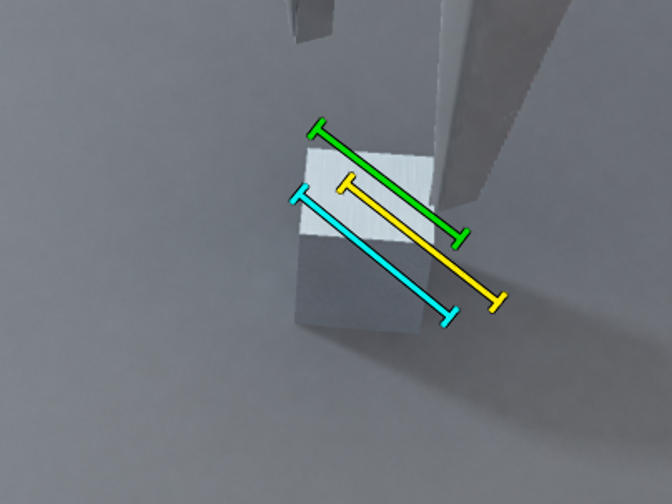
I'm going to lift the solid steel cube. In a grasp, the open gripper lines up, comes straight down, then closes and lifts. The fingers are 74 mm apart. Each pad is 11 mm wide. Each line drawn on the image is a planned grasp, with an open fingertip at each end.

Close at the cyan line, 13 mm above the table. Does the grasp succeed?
Yes
